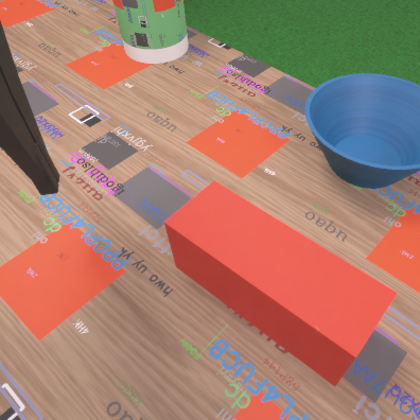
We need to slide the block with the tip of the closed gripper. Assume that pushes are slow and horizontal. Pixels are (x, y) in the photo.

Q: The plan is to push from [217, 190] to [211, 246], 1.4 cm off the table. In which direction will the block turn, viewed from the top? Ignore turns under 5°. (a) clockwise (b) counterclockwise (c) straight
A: b
